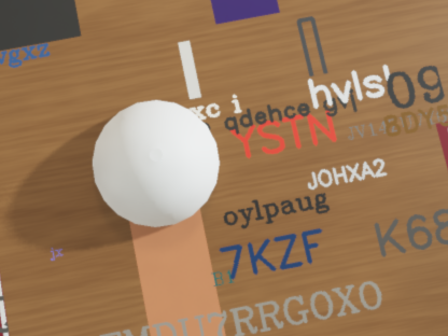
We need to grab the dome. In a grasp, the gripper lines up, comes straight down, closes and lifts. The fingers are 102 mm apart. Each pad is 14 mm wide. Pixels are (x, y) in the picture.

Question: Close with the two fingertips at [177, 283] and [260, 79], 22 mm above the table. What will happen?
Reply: The fingers miss it, and close on air.
